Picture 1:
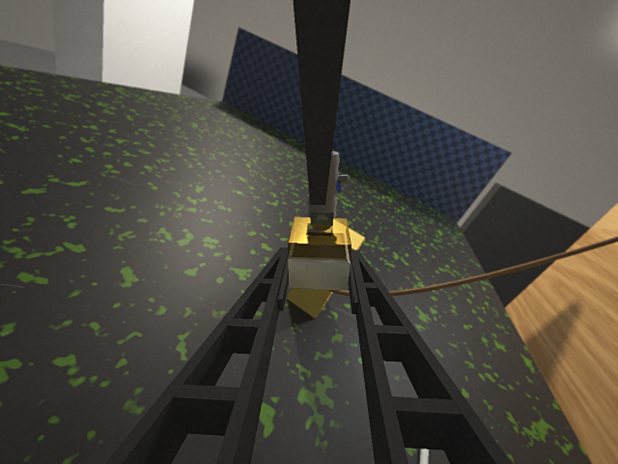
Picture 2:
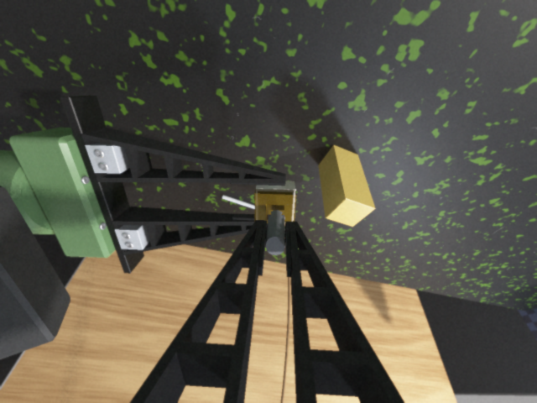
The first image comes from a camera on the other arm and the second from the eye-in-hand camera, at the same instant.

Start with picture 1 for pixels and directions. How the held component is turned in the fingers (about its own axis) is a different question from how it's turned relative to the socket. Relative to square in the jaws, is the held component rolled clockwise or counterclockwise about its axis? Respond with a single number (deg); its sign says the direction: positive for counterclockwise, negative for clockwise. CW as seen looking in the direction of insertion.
0

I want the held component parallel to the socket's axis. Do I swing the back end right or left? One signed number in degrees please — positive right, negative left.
0

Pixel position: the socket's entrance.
[320, 229]

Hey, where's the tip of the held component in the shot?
[321, 228]

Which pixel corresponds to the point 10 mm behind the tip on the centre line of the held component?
[322, 207]

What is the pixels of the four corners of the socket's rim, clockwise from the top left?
[308, 223], [331, 224], [332, 235], [307, 234]

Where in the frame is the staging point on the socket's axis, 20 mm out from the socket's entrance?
[321, 185]

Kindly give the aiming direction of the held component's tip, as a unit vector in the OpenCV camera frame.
[-0.01, 0.89, 0.46]

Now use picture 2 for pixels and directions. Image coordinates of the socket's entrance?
[274, 212]

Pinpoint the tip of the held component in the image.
[276, 213]

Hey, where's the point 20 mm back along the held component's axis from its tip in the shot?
[275, 232]

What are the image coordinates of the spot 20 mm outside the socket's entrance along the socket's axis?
[273, 231]

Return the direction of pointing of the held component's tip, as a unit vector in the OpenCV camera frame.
[0.05, -0.45, 0.89]

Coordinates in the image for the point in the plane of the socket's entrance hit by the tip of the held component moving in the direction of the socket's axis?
[276, 213]

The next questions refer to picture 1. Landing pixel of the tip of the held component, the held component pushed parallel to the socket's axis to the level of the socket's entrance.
[321, 228]
